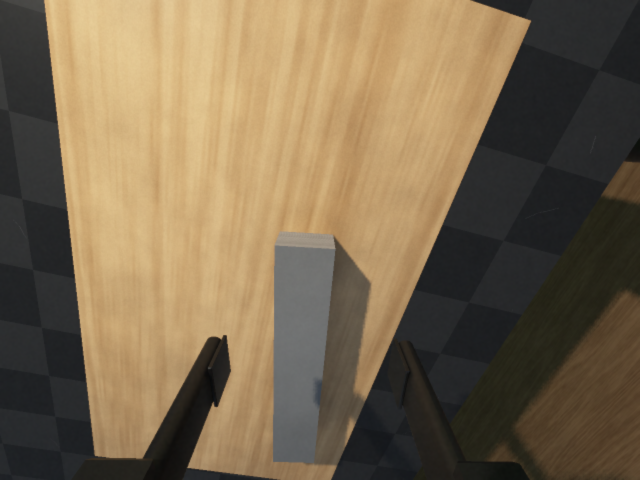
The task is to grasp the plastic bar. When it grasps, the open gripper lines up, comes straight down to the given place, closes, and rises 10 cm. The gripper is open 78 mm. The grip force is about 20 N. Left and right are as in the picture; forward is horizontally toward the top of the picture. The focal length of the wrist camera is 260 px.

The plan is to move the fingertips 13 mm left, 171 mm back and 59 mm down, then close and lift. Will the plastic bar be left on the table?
No
